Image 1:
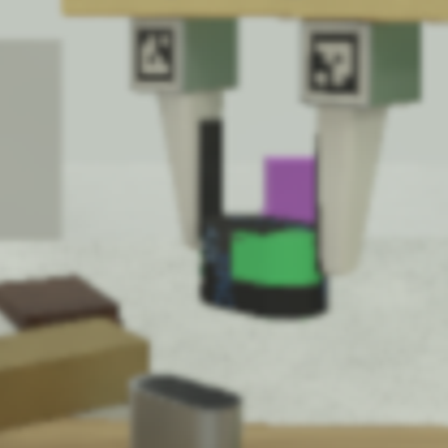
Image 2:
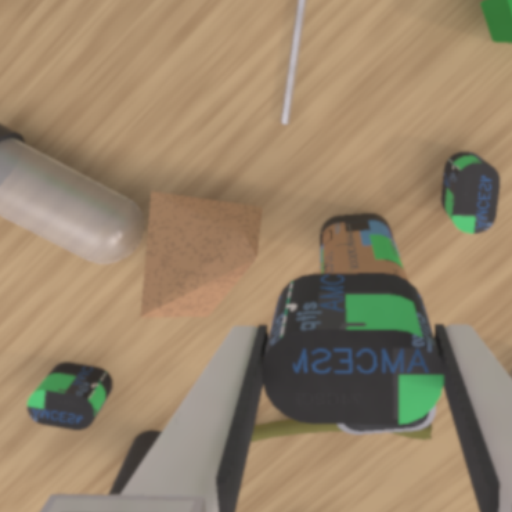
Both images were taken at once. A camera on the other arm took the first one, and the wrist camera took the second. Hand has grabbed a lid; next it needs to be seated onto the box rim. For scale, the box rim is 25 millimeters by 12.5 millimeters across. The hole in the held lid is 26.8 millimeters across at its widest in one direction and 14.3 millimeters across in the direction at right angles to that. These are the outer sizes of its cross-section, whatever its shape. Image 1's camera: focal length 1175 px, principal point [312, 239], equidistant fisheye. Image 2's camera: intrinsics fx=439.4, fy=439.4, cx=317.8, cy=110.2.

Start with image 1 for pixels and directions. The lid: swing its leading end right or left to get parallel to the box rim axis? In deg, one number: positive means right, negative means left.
-2
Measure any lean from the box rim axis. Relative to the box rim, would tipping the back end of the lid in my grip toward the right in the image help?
Yes
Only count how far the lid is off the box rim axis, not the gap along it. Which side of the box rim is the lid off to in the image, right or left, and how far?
Right, 15.7 mm
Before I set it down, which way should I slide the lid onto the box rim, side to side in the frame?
Left
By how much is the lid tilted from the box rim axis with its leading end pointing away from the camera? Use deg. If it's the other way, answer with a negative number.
-1
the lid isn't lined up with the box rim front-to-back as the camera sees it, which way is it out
back, away from the camera
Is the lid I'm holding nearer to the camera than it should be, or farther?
It's farther than it should be.
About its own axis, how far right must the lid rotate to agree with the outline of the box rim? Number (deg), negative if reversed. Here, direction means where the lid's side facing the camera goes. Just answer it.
+3
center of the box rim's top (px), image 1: [185, 391]
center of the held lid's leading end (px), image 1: [263, 304]
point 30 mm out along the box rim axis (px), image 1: [188, 242]
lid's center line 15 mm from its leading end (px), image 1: [263, 237]
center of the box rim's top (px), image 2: [384, 410]
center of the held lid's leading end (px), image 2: [349, 312]
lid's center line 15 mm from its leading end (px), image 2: [351, 365]
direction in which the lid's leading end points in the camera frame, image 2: [0.05, -0.18, 0.98]
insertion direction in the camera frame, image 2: [0.01, -0.16, 0.99]
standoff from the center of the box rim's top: 0.94 cm
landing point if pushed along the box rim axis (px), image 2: [347, 287]
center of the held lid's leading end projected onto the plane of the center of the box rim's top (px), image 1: [262, 345]
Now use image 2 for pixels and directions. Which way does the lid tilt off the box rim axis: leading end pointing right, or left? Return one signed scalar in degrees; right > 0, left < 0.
+2
